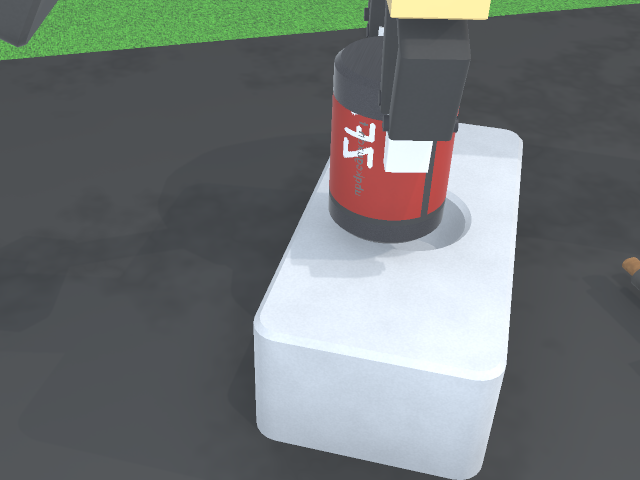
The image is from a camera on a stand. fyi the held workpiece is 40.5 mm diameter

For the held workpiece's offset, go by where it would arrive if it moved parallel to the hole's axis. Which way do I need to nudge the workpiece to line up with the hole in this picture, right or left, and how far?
Right, 8.1 mm
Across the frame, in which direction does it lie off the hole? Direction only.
left
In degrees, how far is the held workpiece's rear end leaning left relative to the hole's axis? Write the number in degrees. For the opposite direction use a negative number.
0
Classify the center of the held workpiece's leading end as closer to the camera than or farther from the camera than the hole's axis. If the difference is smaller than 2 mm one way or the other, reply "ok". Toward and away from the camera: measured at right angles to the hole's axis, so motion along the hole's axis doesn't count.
closer
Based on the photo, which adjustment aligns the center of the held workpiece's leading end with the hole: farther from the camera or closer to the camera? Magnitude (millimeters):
10.5 mm farther
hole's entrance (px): (407, 212)
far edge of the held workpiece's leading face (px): (388, 185)
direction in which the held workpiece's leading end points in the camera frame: [-0.03, 0.80, 0.60]
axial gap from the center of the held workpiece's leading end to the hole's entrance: 6.1 mm
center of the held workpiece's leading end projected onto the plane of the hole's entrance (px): (383, 226)
